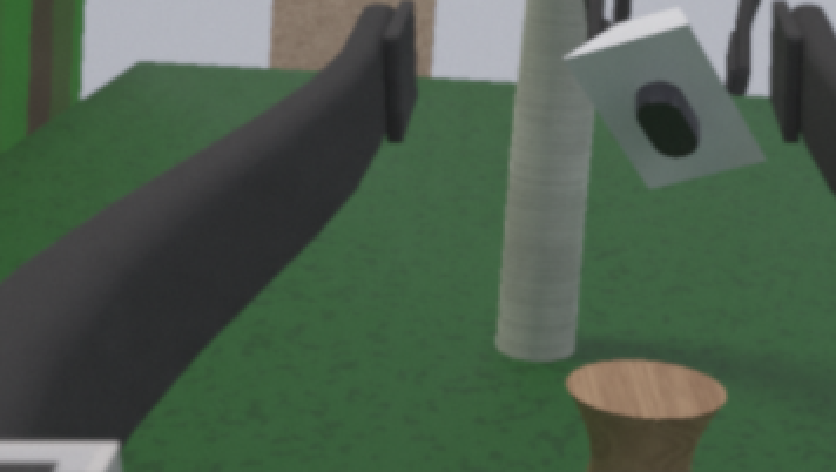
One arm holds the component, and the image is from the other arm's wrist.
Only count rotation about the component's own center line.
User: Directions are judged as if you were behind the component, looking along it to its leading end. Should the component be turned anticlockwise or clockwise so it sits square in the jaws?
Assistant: Anticlockwise

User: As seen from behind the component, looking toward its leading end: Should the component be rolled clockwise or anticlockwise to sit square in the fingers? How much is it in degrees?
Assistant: Anticlockwise, 28 degrees

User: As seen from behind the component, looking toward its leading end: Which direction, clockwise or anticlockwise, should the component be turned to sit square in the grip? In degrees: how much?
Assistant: Anticlockwise, 28 degrees

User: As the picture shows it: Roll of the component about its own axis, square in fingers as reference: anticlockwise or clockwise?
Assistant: Anticlockwise
